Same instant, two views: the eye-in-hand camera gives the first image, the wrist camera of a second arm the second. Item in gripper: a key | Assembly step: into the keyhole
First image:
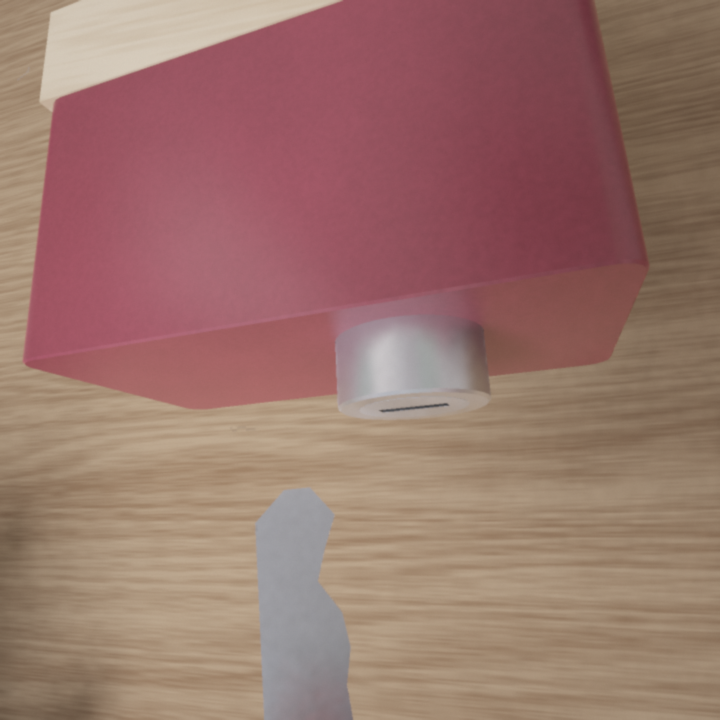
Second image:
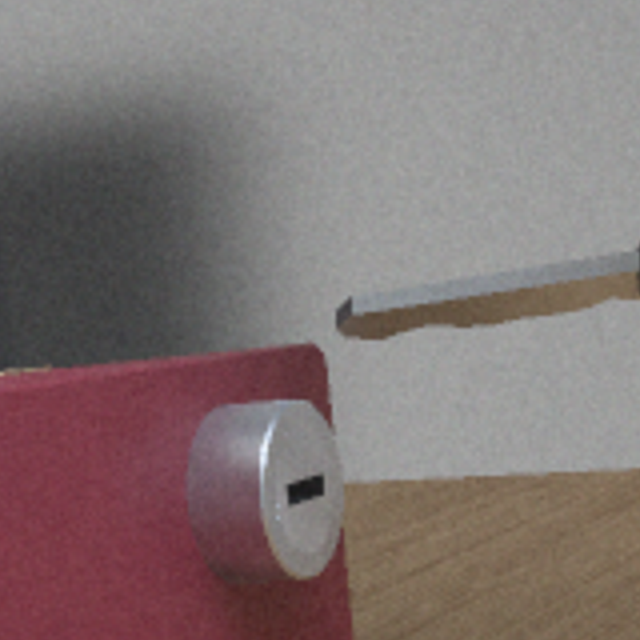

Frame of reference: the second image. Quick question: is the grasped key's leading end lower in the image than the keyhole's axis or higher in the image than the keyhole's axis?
Higher
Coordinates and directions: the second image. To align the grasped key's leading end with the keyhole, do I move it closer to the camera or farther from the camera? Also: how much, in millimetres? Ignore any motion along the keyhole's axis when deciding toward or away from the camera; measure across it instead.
10.6 mm farther
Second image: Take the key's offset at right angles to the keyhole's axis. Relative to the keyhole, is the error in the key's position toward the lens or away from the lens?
Toward the lens
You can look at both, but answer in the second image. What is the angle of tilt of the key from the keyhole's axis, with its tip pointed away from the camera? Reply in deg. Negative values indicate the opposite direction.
-4
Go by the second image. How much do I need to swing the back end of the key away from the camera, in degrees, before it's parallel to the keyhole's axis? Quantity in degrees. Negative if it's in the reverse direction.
-4
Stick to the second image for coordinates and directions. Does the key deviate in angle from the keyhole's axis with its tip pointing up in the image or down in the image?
Down
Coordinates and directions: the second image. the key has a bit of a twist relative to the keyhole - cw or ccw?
cw
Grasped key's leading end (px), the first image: (297, 489)
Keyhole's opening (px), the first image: (414, 407)
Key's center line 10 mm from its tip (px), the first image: (304, 591)
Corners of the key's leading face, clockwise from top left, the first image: (284, 490), (309, 487), (310, 489), (285, 492)
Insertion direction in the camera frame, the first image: [-0.05, -0.96, 0.27]
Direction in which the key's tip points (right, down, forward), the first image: [-0.11, -0.94, 0.33]
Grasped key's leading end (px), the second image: (340, 324)
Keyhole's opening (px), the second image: (305, 489)
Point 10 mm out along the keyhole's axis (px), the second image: (385, 485)
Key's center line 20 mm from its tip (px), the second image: (528, 295)
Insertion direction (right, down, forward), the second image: [-0.86, 0.01, 0.51]
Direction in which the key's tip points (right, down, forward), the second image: [-0.89, 0.06, 0.45]
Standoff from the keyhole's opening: 10.8 mm
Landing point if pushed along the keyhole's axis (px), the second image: (250, 334)
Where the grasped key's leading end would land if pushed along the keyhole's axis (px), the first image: (295, 390)
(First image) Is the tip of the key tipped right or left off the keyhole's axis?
Left
